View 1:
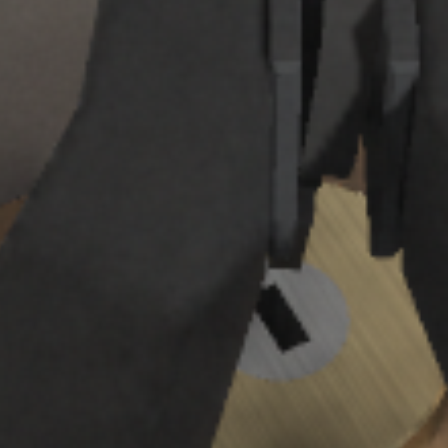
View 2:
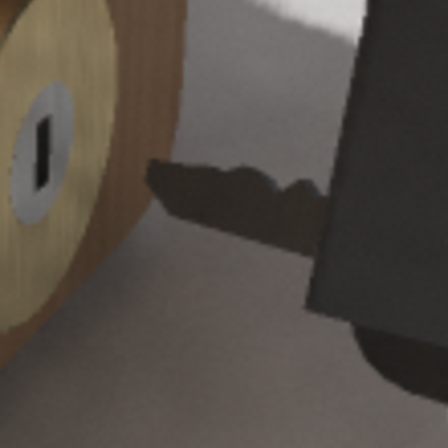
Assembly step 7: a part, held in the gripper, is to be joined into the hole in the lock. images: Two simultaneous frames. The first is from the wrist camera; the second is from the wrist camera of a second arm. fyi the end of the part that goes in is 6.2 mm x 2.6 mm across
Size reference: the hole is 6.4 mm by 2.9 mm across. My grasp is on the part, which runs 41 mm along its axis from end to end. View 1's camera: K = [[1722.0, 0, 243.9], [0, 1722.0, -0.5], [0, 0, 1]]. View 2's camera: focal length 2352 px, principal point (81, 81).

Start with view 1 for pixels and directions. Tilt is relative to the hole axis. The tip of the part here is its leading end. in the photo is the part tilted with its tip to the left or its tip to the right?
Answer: left

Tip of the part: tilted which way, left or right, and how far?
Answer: 5° to the left

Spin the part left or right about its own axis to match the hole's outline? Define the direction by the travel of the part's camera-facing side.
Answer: Right

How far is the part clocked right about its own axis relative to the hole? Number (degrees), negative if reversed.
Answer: -28

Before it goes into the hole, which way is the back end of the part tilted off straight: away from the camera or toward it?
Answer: The back end is tilted 3° away from the camera.

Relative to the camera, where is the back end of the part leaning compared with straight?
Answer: Away from the camera
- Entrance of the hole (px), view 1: (278, 318)
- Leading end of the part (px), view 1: (284, 260)
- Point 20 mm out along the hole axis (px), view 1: (282, 178)
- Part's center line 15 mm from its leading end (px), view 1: (306, 140)
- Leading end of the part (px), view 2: (153, 170)
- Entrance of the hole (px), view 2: (42, 153)
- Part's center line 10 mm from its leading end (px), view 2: (263, 202)
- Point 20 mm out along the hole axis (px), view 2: (268, 207)
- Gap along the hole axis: 0.0100 m
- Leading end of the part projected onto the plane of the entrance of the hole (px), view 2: (43, 144)
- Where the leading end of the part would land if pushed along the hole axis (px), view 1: (282, 325)
